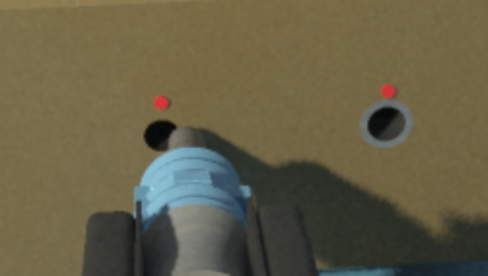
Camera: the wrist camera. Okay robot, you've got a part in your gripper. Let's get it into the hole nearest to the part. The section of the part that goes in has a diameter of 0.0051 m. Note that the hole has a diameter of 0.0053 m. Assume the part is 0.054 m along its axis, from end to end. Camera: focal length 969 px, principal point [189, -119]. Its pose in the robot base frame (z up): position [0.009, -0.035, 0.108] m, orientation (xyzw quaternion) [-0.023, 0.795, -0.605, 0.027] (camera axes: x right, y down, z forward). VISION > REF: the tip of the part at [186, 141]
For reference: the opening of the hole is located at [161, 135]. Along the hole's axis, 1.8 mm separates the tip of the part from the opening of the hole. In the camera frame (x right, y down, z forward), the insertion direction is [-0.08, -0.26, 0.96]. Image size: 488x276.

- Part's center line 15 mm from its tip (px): [190, 201]
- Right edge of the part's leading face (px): [203, 139]
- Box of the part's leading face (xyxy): [169, 125, 203, 156]
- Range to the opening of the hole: 14.7 cm
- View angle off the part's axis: 30°
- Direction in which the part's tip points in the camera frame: [-0.04, -0.26, 0.96]
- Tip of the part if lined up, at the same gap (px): [162, 141]
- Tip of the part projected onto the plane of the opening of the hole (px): [185, 134]

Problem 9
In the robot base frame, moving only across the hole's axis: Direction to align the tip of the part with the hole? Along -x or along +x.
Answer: +x

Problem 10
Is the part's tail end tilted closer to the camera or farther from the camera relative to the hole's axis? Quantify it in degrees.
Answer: 0°

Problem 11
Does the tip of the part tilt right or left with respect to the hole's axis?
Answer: Right

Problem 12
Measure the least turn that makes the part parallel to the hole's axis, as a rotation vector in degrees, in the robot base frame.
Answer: [0, 0, 2]

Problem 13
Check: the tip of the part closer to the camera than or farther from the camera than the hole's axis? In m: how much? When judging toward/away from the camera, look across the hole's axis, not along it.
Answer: 0.0004 m farther

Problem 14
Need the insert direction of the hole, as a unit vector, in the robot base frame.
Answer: [0.14, -0.99, 0.00]
